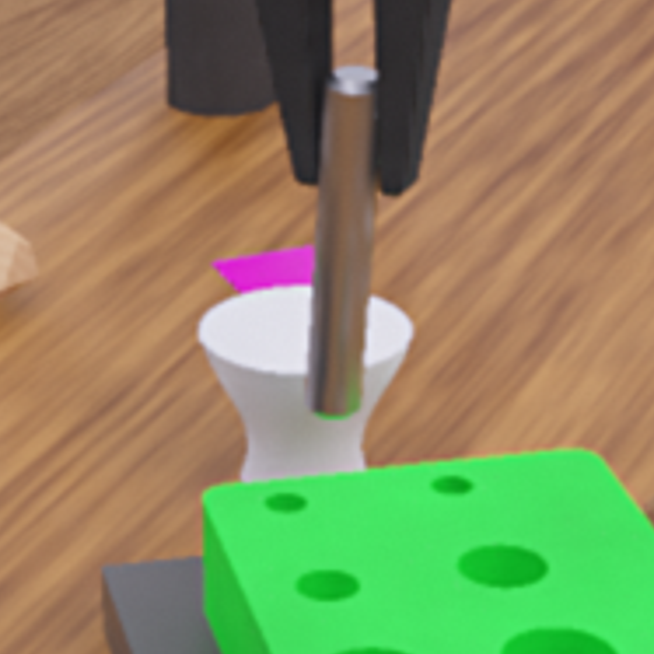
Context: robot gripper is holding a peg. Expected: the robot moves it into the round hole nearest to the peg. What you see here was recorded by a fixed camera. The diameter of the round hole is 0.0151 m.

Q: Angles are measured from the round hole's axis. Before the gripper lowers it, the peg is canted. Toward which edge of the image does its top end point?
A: Right
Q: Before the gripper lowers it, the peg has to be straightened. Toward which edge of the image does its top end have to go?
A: Left
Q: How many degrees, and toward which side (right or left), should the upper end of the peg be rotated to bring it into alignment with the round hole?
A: 3° to the left
